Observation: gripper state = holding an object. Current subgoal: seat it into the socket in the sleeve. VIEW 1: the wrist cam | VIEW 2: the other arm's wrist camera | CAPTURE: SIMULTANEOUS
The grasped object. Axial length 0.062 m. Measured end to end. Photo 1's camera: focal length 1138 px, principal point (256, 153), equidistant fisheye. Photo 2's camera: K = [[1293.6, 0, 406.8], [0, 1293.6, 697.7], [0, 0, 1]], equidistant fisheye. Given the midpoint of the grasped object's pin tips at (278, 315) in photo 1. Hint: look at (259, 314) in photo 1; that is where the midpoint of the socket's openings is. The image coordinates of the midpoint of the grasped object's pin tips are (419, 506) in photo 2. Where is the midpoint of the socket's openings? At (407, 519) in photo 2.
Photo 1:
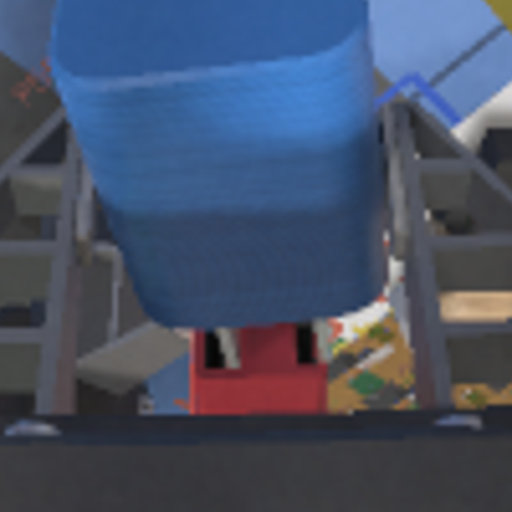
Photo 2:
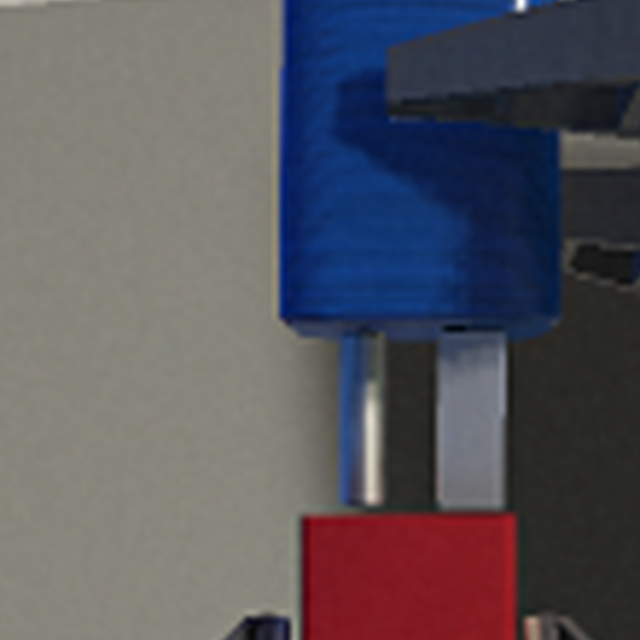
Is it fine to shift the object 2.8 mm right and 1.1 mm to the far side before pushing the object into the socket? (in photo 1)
Not yet. That move goes the wrong way. Tilt the object's rear end 8 degrees right, pivoting on its tip. Shift the object 2.8 mm left and 1.1 mm to the far side. Then push it straight in.
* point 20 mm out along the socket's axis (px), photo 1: (259, 228)
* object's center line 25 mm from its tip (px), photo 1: (254, 206)
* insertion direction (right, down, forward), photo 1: [0.00, 0.66, 0.75]
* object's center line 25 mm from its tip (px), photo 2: (419, 266)
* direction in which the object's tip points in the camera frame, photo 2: [0.00, 0.98, 0.22]
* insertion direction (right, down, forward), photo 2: [0.00, 1.00, 0.09]
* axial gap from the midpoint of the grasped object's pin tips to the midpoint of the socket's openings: 1.5 mm
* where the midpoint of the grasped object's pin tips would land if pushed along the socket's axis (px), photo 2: (419, 520)
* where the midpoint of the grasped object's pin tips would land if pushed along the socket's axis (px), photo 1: (278, 321)
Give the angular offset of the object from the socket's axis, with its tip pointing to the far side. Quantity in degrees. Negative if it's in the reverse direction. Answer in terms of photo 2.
8
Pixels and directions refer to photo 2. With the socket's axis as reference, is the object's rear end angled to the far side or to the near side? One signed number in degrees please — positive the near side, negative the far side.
8
